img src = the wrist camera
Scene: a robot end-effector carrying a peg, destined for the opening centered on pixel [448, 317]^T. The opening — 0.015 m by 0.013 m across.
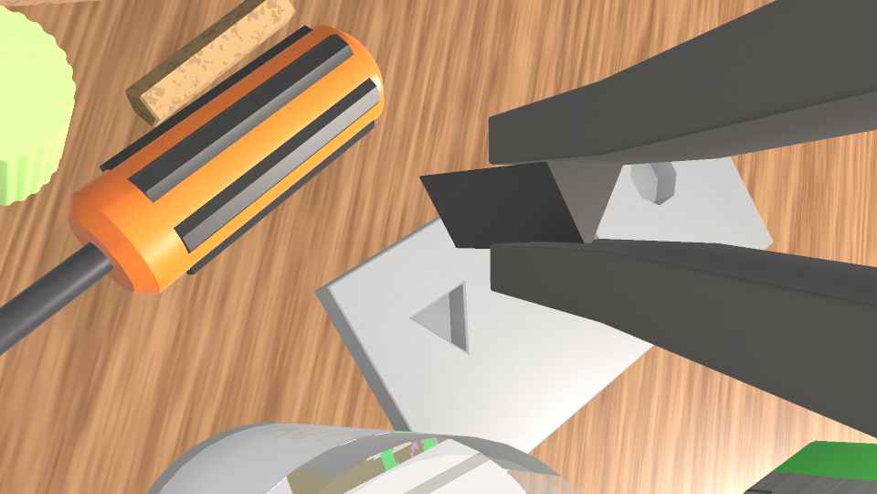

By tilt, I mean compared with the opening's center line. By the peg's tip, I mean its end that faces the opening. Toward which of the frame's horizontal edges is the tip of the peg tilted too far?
Toward the top edge
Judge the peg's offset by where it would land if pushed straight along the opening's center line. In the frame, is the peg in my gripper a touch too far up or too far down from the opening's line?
up
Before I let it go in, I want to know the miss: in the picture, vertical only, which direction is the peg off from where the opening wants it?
Up
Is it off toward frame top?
Yes
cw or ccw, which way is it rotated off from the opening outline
cw
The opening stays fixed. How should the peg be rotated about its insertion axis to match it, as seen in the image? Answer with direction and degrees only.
counterclockwise 26 degrees
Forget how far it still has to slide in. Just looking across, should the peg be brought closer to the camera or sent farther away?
farther away
